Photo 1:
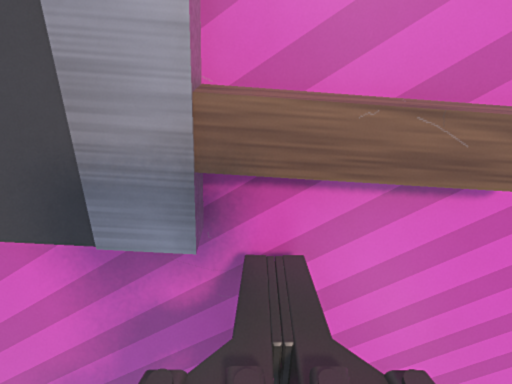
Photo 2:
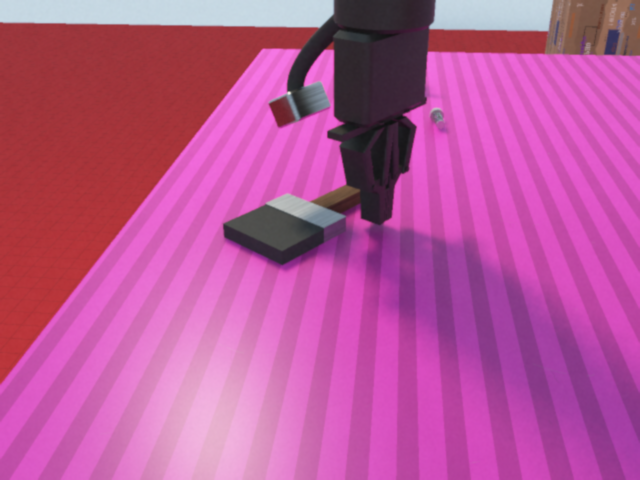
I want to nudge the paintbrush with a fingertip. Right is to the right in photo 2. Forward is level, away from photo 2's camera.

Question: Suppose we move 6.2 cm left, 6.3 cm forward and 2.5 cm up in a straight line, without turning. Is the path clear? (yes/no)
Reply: yes
